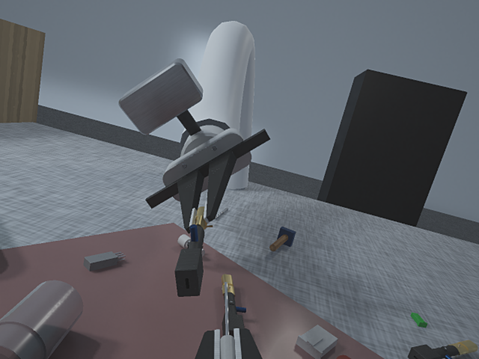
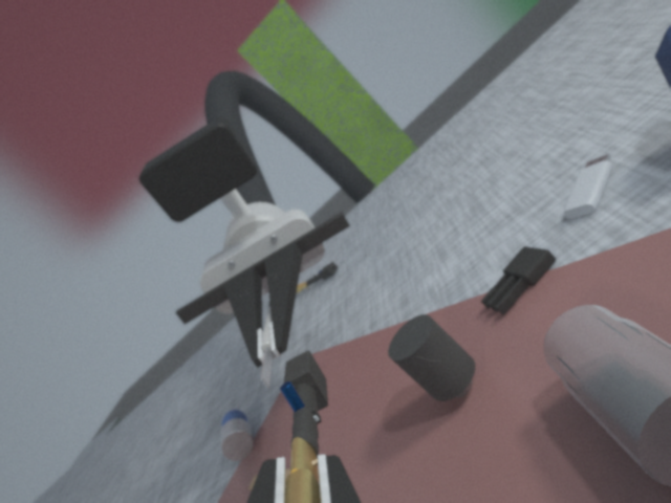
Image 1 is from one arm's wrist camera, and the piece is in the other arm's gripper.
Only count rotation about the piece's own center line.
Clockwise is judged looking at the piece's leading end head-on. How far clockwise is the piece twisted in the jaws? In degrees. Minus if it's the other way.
27

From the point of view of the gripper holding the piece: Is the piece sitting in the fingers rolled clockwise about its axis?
No

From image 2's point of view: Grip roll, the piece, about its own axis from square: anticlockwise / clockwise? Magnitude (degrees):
27 degrees anticlockwise
